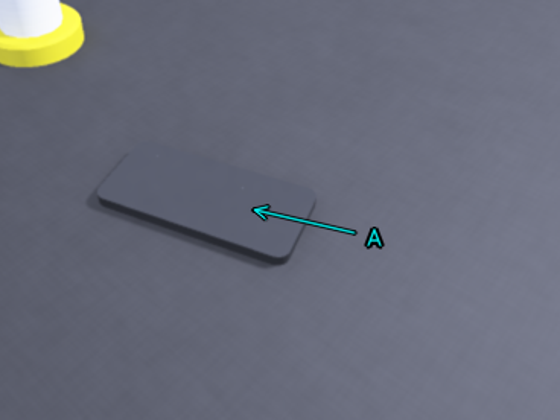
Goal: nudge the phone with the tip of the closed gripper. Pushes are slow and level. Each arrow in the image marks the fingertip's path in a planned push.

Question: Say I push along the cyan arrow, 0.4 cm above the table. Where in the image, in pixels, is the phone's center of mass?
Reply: [205, 197]

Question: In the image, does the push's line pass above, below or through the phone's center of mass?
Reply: Through it

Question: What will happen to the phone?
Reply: It slides along with almost no turn.
